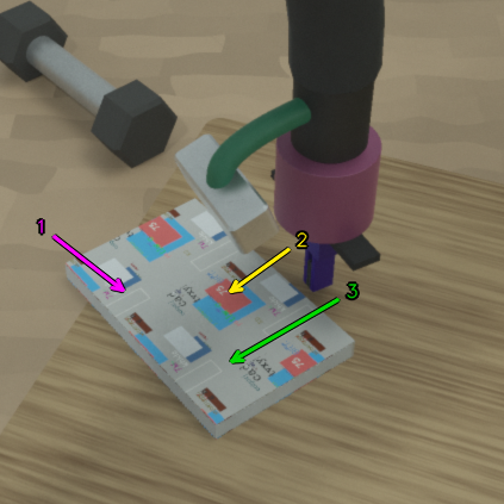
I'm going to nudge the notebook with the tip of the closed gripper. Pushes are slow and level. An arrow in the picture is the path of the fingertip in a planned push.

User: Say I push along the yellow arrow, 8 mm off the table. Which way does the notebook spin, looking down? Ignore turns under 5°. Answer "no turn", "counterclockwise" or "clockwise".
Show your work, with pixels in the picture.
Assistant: The push goes from (288, 249) to (231, 291).
In the picture, it goes mostly left.
The center of mass is at (204, 308).
The push's line passes through the center of mass.
Pushing left, through the center of mass, slides it with almost no turn.
Answer: no turn
